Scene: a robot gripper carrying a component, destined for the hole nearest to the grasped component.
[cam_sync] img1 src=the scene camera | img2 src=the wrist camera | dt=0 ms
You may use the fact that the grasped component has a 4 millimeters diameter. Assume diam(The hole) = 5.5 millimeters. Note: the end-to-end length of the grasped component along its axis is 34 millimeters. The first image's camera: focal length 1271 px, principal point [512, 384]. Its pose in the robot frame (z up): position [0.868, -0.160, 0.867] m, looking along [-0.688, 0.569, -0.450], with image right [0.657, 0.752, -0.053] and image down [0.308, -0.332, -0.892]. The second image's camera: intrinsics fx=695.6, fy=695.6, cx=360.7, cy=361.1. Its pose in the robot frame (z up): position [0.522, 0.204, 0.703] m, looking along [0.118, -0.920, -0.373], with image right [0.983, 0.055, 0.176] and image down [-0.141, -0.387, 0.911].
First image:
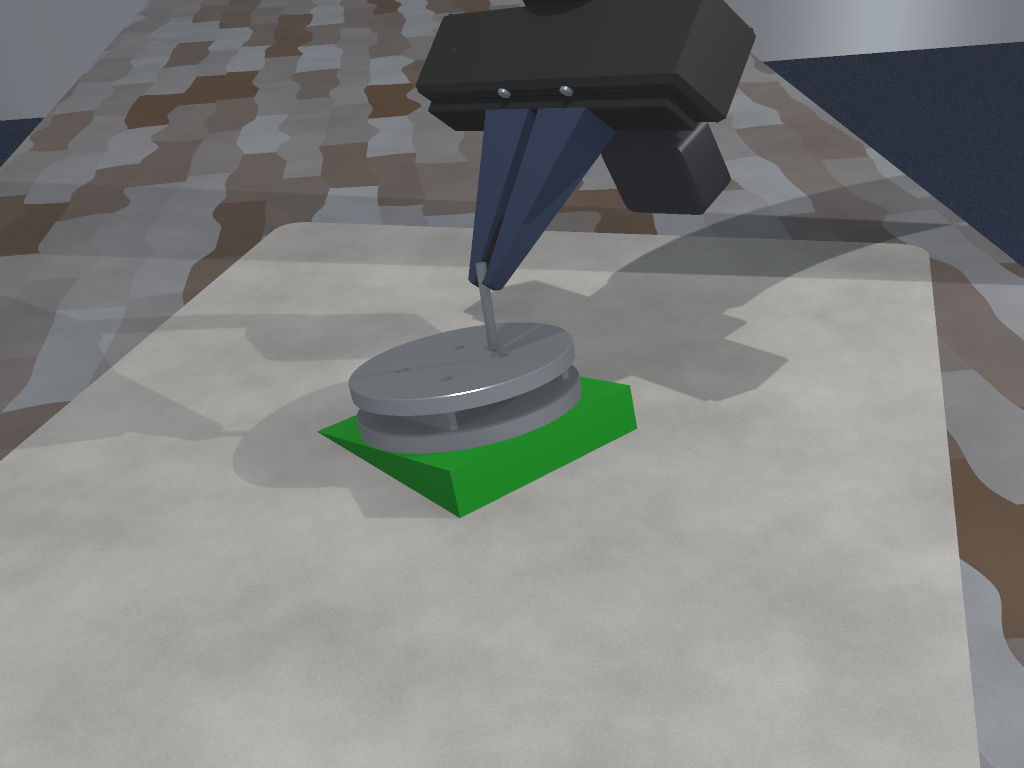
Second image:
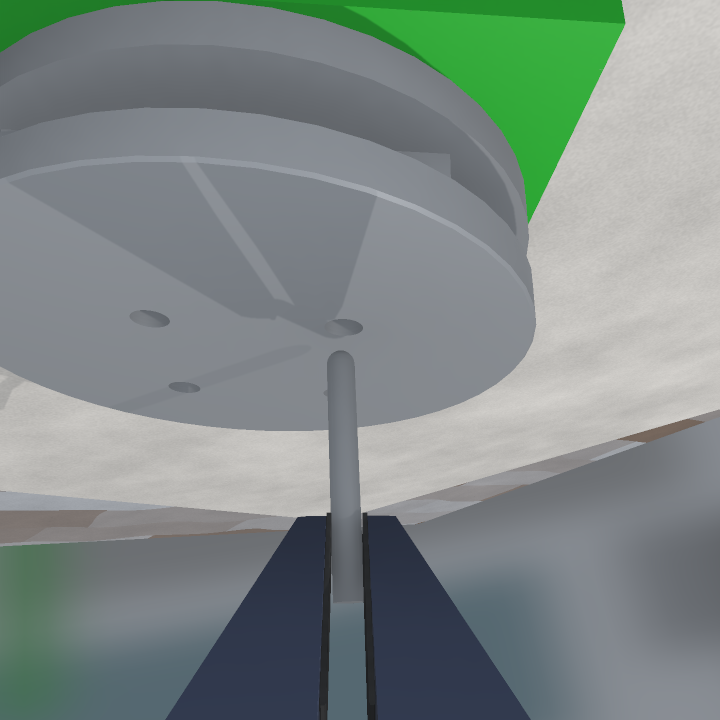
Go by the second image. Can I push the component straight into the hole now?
Not yet. Tilt the component's back end 4° left, pivoting on its tip. Move the component 2.8 mm toward the camera. Then guide it straight in.
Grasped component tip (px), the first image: [494, 351]
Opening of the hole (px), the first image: [501, 355]
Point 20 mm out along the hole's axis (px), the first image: [491, 304]
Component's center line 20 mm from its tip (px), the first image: [486, 300]
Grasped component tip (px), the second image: [340, 351]
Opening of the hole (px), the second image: [343, 327]
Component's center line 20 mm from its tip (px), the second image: [345, 488]
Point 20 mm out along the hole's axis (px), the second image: [338, 464]
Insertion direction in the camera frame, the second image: [0.02, -0.92, 0.39]
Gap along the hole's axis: 2.6 mm
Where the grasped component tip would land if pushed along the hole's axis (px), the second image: [340, 335]
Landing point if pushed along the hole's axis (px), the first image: [495, 357]
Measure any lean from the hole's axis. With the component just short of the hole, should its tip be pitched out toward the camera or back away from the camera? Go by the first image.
Out toward the camera
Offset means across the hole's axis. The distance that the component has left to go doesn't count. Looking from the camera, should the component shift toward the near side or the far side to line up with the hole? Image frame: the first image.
Far side
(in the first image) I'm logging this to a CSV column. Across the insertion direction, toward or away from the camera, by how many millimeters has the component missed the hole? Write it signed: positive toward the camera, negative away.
1.4
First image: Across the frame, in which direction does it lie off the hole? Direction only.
left
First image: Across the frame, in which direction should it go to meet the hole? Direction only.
right
